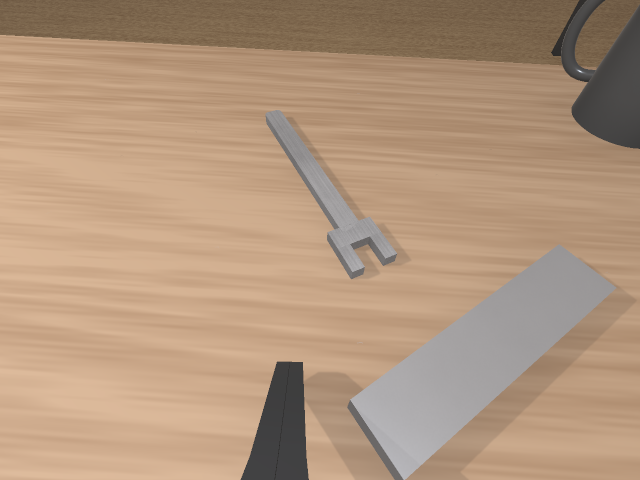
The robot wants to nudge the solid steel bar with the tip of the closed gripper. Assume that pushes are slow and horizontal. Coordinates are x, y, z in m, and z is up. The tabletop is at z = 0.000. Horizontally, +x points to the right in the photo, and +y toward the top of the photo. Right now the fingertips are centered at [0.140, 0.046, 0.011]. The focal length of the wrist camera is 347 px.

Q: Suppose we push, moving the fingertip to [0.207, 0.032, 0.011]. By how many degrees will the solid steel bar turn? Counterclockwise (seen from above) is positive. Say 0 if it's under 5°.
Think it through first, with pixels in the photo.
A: The push goes from [290, 370] to [438, 403].
In the photo, it goes mostly right.
The center of mass is at [491, 343].
The push's line passes below the center of mass.
Pushing right, below the center of mass, turns it counterclockwise.
Answer: 17
